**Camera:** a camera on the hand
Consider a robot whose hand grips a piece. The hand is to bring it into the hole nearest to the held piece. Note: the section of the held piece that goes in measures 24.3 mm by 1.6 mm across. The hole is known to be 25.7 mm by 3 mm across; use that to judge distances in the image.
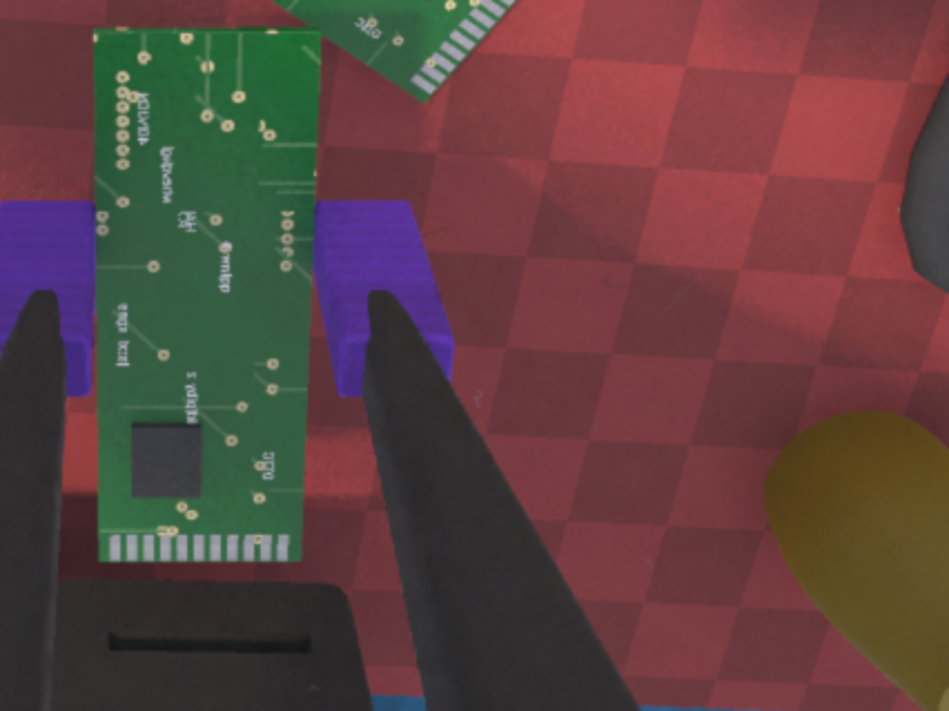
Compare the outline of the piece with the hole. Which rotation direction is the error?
Clockwise
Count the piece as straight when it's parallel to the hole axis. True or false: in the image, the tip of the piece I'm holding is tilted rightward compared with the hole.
True
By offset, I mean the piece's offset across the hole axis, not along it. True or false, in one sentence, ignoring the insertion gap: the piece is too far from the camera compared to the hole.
False, it is not too far from the camera.
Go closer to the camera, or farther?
Farther.
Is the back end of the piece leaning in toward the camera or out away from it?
away
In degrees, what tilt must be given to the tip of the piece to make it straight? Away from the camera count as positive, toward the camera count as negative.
+4°
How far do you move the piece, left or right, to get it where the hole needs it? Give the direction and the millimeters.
2.3 mm right
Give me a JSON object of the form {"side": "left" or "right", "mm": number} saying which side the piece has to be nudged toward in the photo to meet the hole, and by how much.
{"side": "right", "mm": 2.3}
